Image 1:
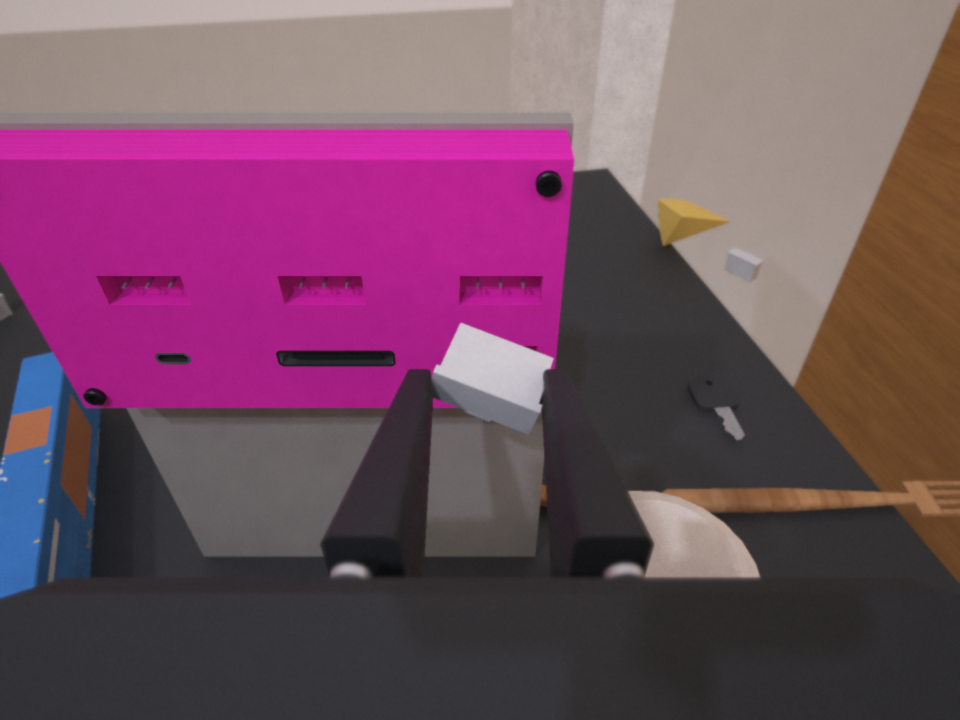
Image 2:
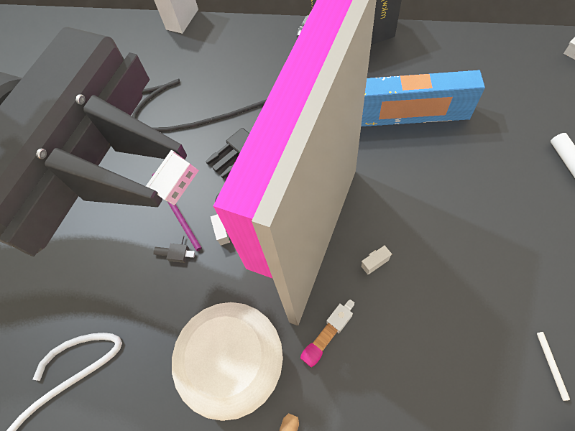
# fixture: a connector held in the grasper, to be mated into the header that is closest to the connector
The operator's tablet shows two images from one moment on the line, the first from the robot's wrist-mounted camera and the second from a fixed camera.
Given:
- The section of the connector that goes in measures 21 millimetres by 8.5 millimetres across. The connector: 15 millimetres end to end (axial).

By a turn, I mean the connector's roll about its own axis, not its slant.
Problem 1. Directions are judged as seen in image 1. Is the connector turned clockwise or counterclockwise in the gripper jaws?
clockwise
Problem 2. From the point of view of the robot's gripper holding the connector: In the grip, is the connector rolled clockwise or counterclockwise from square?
clockwise
